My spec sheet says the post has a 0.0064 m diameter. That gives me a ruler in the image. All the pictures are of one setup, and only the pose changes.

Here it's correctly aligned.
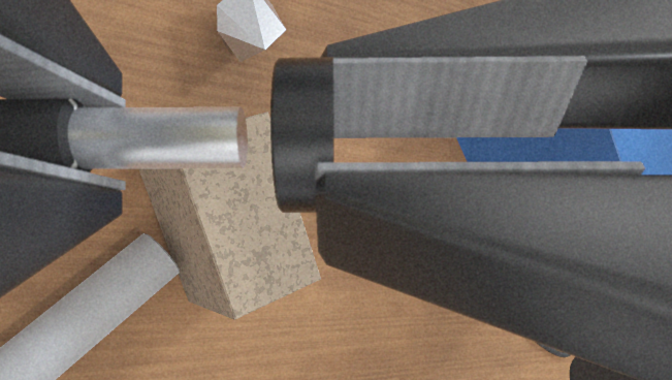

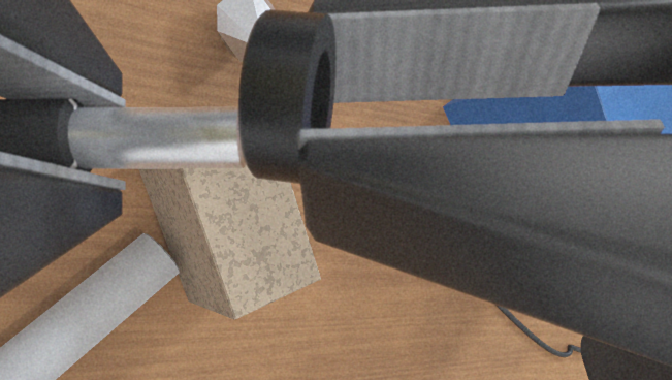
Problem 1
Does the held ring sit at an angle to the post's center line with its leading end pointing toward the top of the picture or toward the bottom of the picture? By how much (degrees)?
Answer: 6° up

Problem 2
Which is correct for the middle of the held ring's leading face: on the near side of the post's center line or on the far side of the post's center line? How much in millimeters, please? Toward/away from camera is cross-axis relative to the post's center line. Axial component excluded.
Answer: 3 mm to the near side
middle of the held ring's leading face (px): [264, 97]
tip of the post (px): [242, 137]
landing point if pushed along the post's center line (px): [235, 97]
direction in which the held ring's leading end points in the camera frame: [-0.98, -0.15, 0.14]
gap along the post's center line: 3 mm

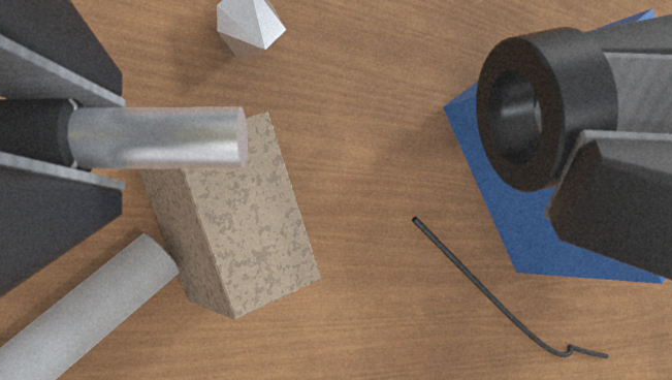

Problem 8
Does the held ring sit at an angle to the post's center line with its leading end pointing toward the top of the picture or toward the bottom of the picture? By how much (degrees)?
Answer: 12° down
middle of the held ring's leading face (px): [512, 118]
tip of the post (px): [242, 137]
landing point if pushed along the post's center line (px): [241, 120]
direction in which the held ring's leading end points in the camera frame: [-0.96, 0.24, -0.14]
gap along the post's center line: 28 mm

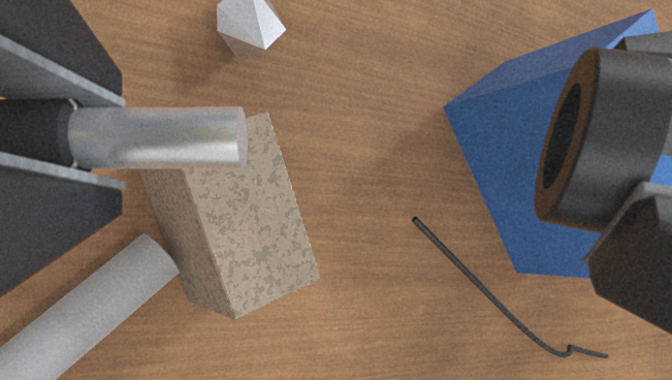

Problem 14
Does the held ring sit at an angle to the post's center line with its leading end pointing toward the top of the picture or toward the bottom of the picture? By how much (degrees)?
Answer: 11° up

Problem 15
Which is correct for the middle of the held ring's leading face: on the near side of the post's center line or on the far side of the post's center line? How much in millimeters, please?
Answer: 6 mm to the near side
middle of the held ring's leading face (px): [560, 137]
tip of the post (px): [242, 137]
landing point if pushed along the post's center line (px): [230, 139]
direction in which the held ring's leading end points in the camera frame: [-0.96, -0.23, 0.19]
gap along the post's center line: 31 mm

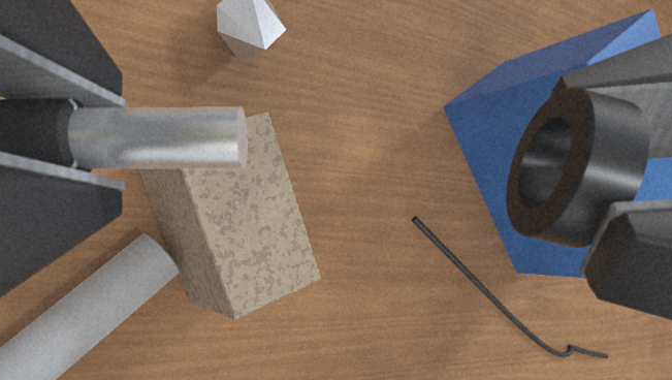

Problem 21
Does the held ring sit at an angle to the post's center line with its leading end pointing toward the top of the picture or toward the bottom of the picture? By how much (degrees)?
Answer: 14° up
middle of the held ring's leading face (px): [542, 162]
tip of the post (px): [242, 137]
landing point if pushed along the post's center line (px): [243, 164]
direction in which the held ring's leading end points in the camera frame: [-0.97, -0.22, -0.09]
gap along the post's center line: 32 mm

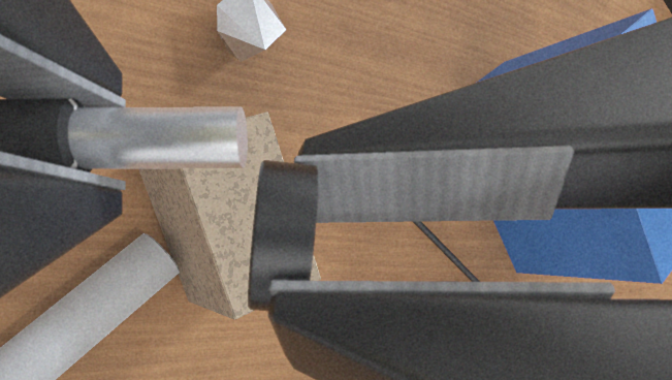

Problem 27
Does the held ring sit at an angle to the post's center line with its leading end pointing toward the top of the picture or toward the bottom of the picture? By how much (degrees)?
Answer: 6° up
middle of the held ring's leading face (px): [255, 234]
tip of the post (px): [242, 137]
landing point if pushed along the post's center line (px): [242, 234]
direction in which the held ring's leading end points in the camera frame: [-0.99, -0.09, -0.10]
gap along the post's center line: 1 mm

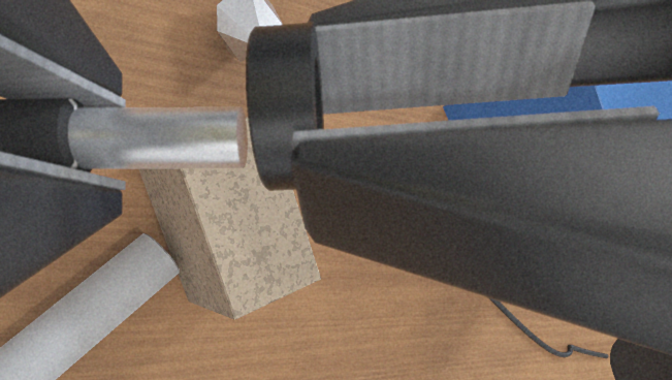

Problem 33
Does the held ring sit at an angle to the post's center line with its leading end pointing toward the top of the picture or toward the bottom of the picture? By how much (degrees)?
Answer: 3° down

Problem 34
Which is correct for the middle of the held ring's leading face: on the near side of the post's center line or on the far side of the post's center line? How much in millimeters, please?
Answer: 2 mm to the near side
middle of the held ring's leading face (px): [262, 112]
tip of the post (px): [242, 137]
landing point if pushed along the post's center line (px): [237, 112]
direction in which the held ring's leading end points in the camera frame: [-1.00, 0.04, 0.07]
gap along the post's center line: 3 mm

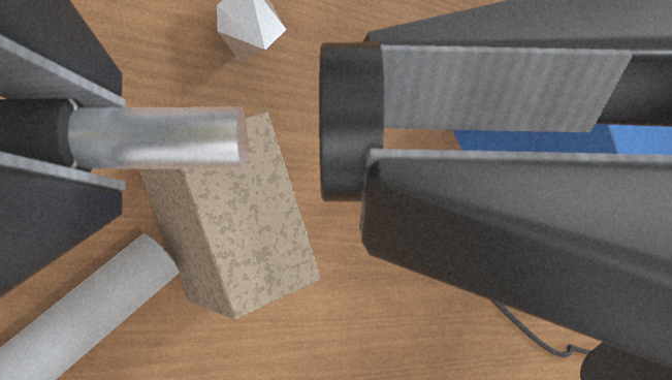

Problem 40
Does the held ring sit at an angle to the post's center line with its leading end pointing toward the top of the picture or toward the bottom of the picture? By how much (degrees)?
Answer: 0°

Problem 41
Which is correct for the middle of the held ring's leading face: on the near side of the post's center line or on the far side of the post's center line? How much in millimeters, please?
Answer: 1 mm to the near side
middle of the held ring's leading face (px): [321, 125]
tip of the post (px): [242, 137]
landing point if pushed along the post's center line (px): [240, 125]
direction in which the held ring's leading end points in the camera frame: [-1.00, 0.00, 0.03]
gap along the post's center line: 8 mm
